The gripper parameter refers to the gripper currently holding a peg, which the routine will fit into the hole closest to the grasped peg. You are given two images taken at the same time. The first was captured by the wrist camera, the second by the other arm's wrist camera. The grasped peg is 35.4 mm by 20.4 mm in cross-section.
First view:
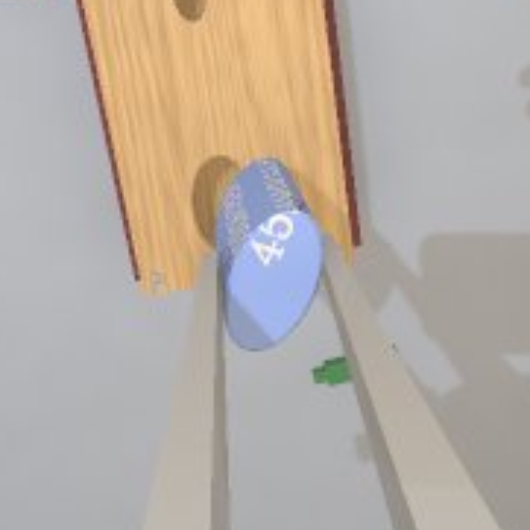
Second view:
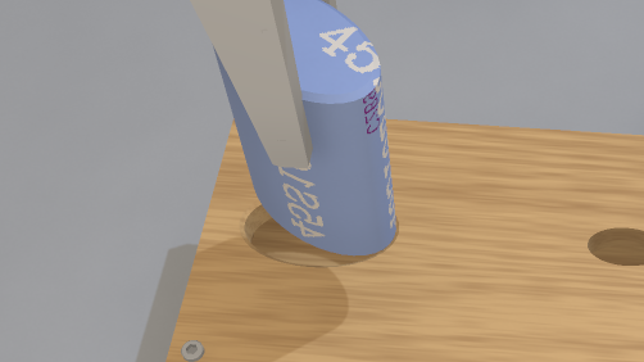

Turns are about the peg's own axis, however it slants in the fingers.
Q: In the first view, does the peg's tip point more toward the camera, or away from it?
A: away
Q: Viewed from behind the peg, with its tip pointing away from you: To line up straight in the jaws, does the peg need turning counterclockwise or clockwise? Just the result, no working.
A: counterclockwise
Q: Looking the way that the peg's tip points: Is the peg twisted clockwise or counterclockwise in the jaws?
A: clockwise
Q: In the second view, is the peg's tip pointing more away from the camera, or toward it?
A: away
